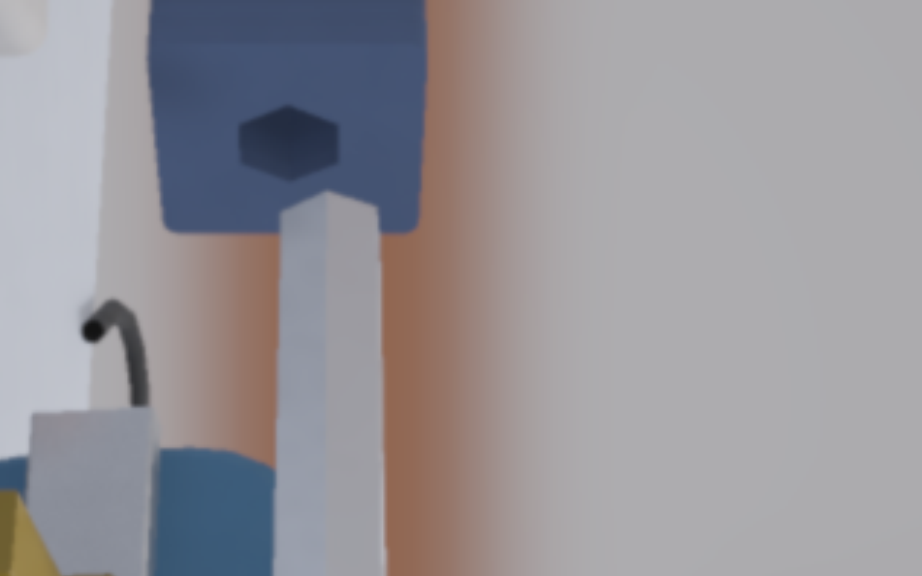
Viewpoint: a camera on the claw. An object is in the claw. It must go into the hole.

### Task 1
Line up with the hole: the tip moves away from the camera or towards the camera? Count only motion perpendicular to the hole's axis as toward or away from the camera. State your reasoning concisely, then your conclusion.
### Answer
Tip at [331, 228], hole at [289, 144]
Gap along the axis ≈ 10.5 mm
Pushed straight in, it lands at [331, 114]
Its miss has a component of 29.9 px towards the camera
Scale that way ≈ 9.3 px/mm
Offset = 29.9 / 9.3 = 3.2 mm
Answer: Away
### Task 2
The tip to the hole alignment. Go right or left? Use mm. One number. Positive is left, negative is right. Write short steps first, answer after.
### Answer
Tip at [331, 228], hole at [289, 144]
Gap along the axis ≈ 10.5 mm
Pushed straight in, it lands at [331, 114]
Its miss has a component of 41.8 px right
Scale that way ≈ 13.8 px/mm
Offset = 41.8 / 13.8 = 3.0 mm
Answer: 3.0
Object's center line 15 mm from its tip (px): [330, 401]
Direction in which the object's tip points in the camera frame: [0.00, -0.80, 0.60]
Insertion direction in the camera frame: [0.00, -0.82, 0.57]
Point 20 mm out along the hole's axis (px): [285, 366]
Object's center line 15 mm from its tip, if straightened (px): [331, 406]
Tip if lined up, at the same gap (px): [287, 256]
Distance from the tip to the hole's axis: 4.4 mm
